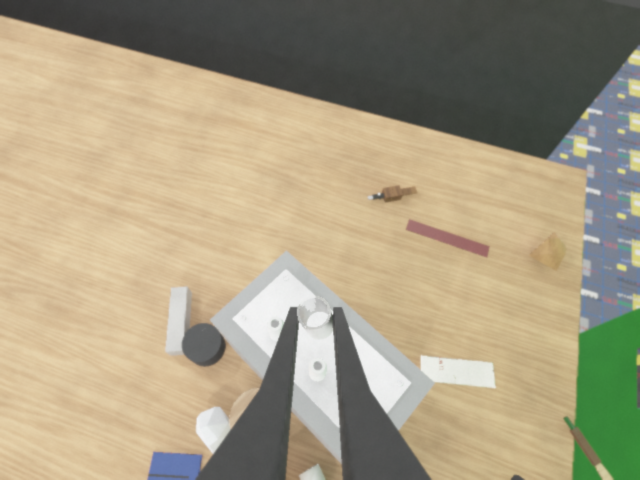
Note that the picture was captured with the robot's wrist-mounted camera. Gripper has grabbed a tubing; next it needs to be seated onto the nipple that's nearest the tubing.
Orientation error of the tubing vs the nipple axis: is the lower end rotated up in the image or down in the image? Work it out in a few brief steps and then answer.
Lower end at (319, 324)
20 mm back along its center line: (315, 315)
If it were straight, that would be at (320, 312)
The difference has a component of 3.3 px down in the image
At about 2.21 px/mm, that's 3.3 / 2.21 = 1.5 mm
Its rear end leans asin(1.5 / 20) = 4° that way, so its lower end points up in the image
=> Up
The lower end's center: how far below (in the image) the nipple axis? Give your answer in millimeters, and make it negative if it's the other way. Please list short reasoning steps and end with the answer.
Lower end at (319, 324), nipple at (317, 365)
Gap along the axis ≈ 68.5 mm
Pushed straight on, it lands at (318, 353)
Its miss has a component of 11.8 px up in the image
Scale that way ≈ 1.62 px/mm
Offset = 11.8 / 1.62 = 7.3 mm
=> -7.3
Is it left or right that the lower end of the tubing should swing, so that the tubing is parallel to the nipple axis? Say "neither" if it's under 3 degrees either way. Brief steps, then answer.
Lower end at (319, 324)
20 mm back along its center line: (315, 315)
If it were straight, that would be at (320, 312)
The difference has a component of 4.8 px left
At about 2.27 px/mm, that's 4.8 / 2.27 = 2.1 mm
Its rear end leans asin(2.1 / 20) = 6° that way, so its lower end points right
=> Left
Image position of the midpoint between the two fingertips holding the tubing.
(316, 315)
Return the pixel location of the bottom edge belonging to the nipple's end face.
(317, 373)
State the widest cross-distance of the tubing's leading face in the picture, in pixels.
30
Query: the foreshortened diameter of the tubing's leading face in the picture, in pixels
30
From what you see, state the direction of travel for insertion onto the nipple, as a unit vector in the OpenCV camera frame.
[-0.01, 0.46, 0.89]
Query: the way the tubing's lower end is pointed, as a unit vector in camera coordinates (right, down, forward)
[0.09, 0.39, 0.92]
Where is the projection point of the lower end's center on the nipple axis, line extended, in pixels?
(319, 339)
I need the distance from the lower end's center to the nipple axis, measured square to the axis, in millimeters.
7.3
